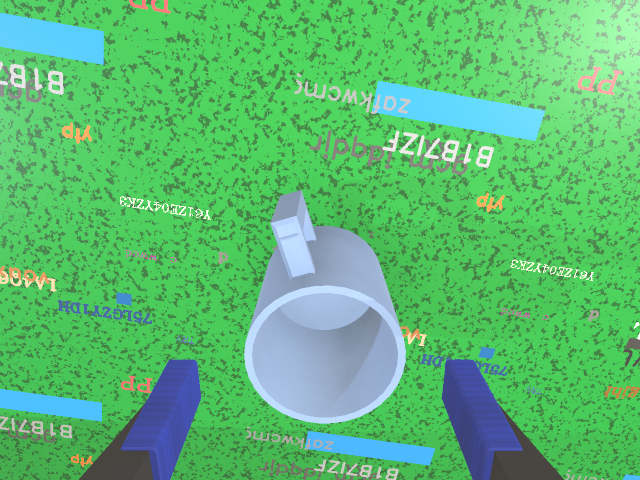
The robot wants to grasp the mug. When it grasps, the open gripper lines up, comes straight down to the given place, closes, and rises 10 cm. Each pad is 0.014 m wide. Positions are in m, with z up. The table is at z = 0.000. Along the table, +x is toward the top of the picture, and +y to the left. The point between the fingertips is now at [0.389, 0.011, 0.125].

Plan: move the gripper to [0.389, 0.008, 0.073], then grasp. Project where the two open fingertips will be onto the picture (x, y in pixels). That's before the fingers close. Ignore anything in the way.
[235, 306] and [419, 306]

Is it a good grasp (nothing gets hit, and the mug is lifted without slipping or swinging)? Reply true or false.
true
